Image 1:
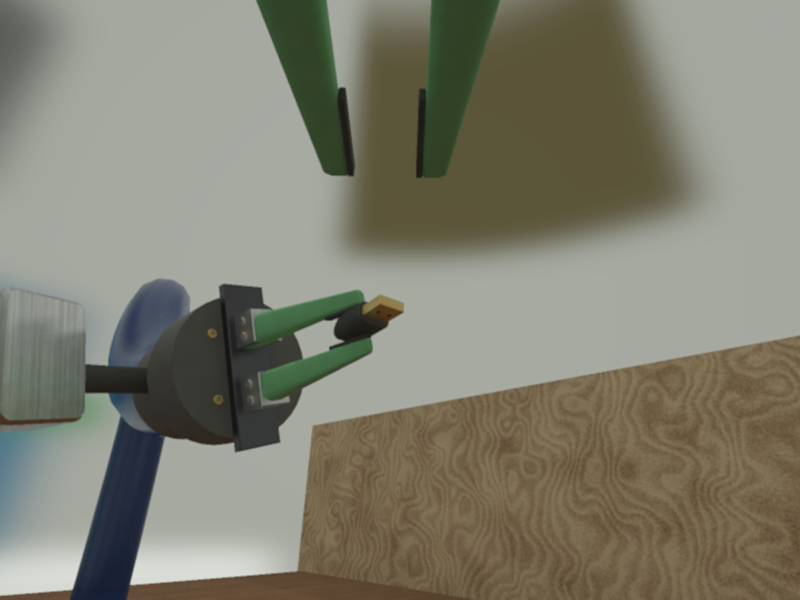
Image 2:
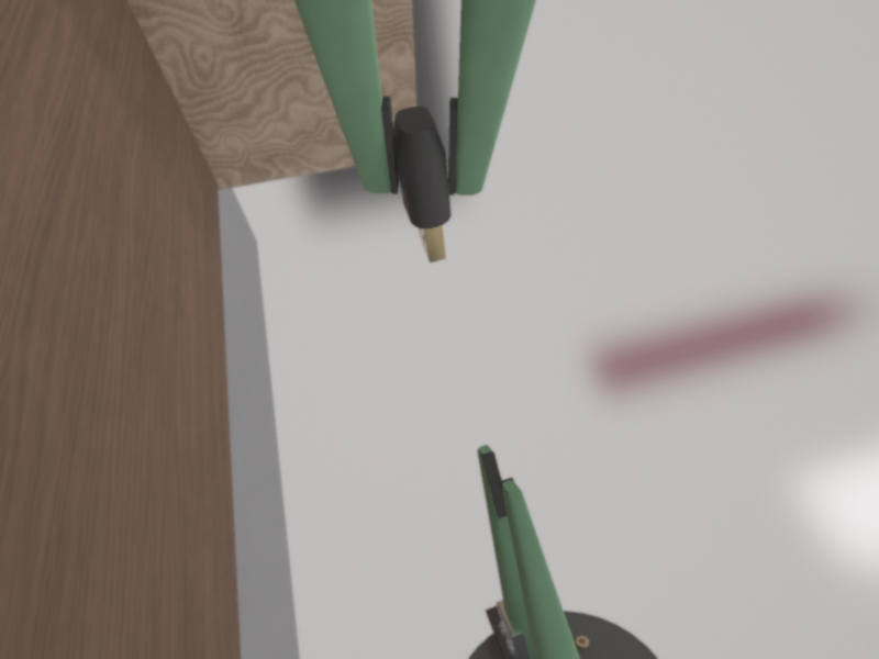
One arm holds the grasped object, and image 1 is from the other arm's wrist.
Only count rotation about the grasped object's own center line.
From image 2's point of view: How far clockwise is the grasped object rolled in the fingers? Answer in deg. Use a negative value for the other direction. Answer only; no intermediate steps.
-17
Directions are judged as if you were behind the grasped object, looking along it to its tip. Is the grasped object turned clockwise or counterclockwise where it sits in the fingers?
Counterclockwise
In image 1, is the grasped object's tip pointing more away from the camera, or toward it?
Toward
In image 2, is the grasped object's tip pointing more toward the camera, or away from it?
Away
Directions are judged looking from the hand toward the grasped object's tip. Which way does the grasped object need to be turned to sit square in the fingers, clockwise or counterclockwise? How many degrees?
Clockwise, 17°
